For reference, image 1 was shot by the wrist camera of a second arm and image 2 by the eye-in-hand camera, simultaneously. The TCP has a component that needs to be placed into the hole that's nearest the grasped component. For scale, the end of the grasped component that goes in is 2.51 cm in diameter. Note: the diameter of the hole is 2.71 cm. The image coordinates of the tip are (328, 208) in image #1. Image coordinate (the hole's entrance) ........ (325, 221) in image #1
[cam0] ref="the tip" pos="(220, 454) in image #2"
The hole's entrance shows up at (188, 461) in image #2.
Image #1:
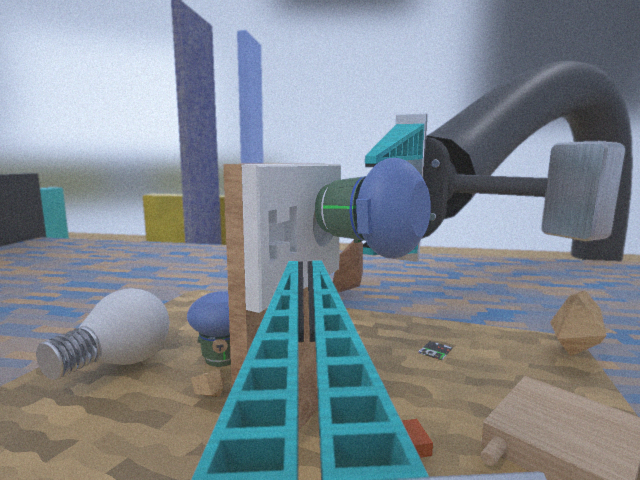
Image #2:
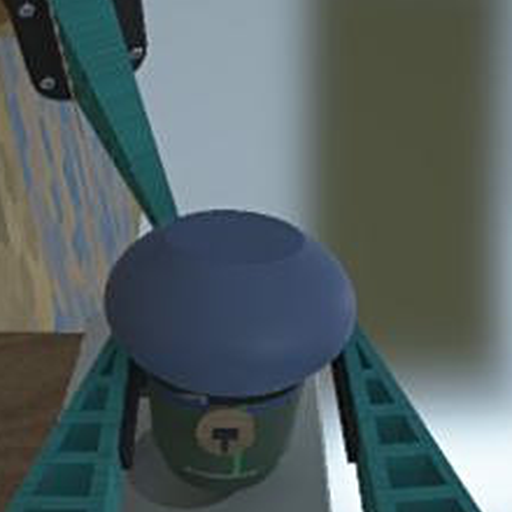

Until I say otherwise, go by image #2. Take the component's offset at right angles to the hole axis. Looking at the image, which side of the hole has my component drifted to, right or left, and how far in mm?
Right, 7 mm
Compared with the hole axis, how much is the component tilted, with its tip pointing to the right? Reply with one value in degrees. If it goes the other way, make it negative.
-5
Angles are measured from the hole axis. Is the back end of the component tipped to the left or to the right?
right
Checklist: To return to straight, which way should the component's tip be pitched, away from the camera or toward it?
The tip should be pitched 6° away from the camera.
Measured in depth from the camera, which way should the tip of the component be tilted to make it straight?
Away from the camera
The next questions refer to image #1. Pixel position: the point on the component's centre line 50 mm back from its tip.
(420, 208)
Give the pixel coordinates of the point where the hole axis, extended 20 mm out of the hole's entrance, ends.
(360, 224)
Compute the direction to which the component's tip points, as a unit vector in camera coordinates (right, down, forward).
[-0.82, -0.05, 0.57]
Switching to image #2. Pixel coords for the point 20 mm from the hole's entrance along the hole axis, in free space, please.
(182, 390)
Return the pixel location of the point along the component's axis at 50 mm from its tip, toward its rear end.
(234, 235)
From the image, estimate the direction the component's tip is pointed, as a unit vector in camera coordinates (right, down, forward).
[-0.08, 0.90, 0.43]
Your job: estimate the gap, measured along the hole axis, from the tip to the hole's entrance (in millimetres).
2 mm
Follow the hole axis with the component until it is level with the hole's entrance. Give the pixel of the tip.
(220, 459)
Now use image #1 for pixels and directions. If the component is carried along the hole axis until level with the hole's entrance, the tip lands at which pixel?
(325, 208)
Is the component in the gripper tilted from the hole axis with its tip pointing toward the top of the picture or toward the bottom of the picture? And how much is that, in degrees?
Down, 3°
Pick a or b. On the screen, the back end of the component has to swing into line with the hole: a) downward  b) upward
a
